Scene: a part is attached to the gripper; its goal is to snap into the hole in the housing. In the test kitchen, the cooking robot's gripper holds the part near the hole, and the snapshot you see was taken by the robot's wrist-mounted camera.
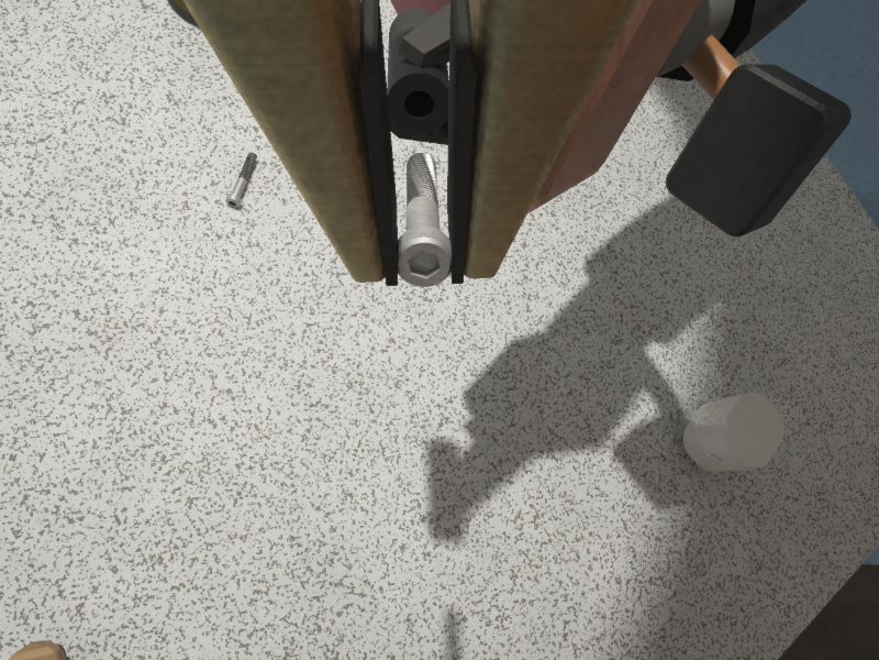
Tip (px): [421, 164]
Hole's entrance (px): [418, 105]
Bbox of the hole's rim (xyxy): [404, 90, 433, 119]
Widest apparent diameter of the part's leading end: 28 px
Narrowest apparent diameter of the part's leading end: 27 px
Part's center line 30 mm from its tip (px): [423, 241]
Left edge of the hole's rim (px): [404, 105]
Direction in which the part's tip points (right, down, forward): [-0.03, -0.64, 0.77]
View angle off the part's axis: 24 degrees
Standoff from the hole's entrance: 0.025 m
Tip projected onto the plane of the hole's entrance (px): [419, 105]

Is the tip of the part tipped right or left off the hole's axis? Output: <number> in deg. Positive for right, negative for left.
0

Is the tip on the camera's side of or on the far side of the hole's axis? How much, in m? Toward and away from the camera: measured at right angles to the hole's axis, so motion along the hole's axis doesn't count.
0.000 m

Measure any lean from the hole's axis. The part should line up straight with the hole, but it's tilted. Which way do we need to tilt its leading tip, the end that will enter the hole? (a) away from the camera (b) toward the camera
b

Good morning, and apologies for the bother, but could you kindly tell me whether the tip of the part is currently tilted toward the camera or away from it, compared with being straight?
Away
